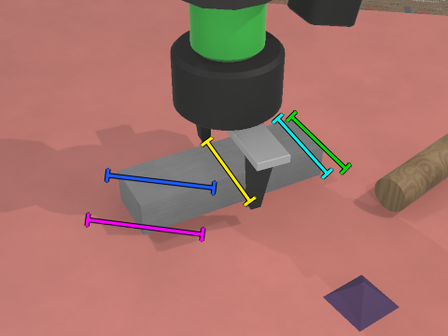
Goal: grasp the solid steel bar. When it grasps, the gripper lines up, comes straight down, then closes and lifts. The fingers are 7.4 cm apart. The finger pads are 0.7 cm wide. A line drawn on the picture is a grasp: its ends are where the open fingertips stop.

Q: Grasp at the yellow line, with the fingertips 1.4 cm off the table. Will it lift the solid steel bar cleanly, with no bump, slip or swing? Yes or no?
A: Yes
